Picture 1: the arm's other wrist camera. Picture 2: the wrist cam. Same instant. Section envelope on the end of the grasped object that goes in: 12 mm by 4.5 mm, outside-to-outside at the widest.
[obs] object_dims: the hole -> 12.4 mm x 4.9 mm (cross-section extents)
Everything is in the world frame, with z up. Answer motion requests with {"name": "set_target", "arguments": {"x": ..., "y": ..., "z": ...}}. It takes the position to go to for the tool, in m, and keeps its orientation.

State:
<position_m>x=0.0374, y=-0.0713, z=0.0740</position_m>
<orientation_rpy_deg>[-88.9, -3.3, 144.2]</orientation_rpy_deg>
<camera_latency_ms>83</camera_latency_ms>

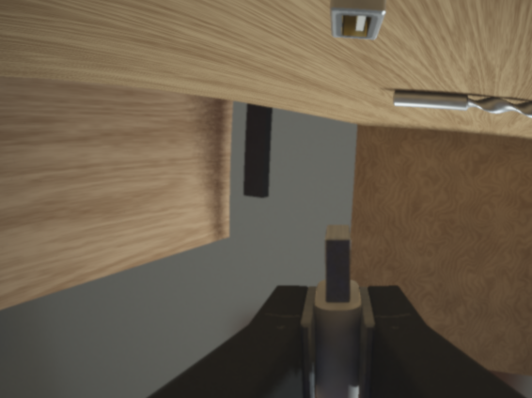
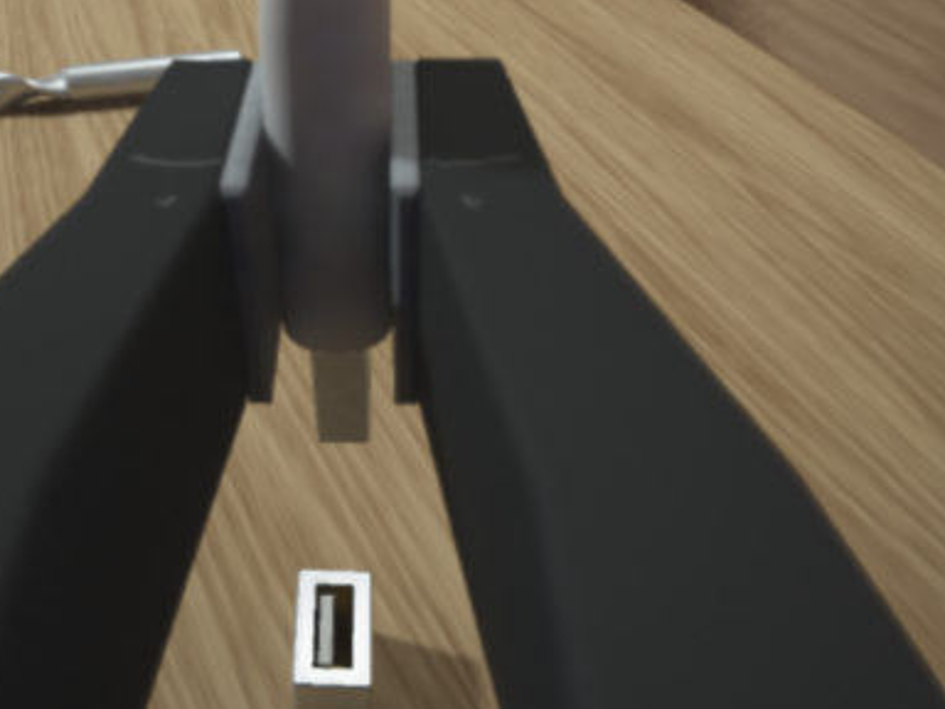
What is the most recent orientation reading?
[-88.9, -3.3, 144.2]
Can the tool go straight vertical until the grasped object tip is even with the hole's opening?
{"name": "set_target", "arguments": {"x": 0.0374, "y": -0.0713, "z": 0.0361}}
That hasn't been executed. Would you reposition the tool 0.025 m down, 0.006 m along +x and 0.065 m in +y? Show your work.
Now at x=0.0374, y=-0.0713, z=0.0740
Move by x=0.0060, y=0.0650, z=-0.0250
x: 0.0374 + 0.0060 = 0.0434
y: -0.0713 + 0.0650 = -0.0063
z: 0.0740 - 0.0250 = 0.0490
Final answer: {"name": "set_target", "arguments": {"x": 0.0434, "y": -0.0063, "z": 0.0490}}
